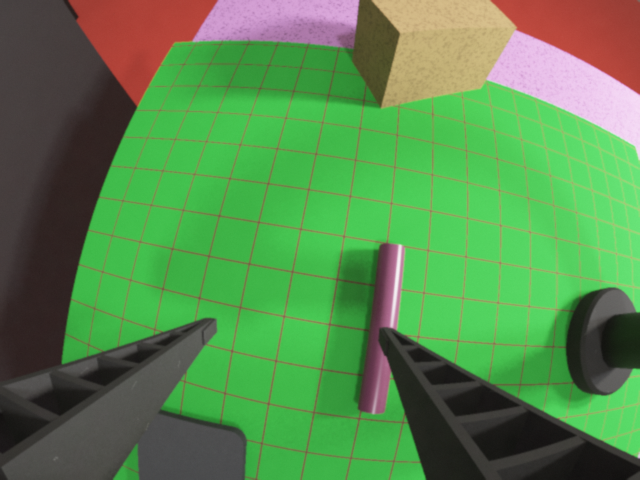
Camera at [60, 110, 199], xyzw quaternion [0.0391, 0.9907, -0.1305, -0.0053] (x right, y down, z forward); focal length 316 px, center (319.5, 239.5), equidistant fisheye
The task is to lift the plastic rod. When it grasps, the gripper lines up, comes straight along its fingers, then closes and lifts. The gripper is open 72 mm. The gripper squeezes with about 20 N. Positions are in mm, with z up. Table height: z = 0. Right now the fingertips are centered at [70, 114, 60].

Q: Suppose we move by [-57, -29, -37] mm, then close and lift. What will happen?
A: The fingers miss it, and close on air.

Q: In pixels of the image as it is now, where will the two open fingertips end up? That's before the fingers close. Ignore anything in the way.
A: [334, 267] and [453, 270]

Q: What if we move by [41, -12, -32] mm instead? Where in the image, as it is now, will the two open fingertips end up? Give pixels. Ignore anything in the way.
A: [168, 306] and [289, 317]

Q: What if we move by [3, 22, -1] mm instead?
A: [215, 372] and [376, 382]
